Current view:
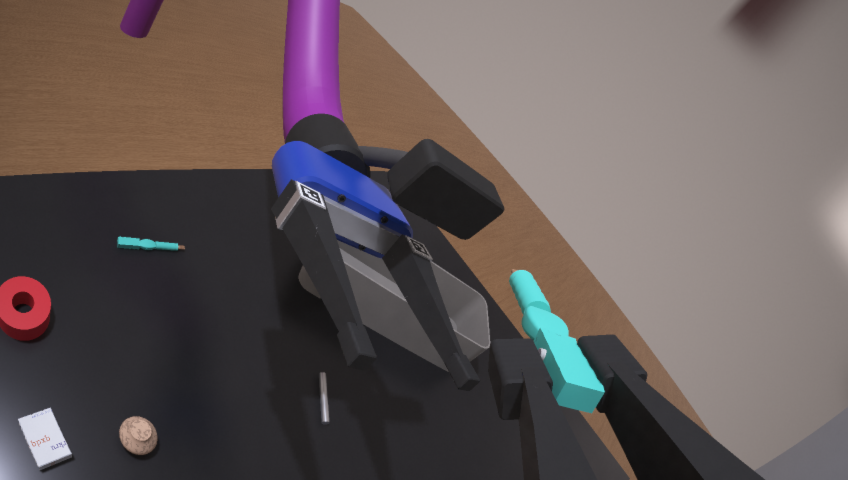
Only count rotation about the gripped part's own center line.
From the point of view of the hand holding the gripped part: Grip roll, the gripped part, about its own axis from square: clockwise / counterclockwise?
clockwise
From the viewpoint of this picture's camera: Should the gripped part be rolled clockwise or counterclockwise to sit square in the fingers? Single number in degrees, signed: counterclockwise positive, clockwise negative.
20
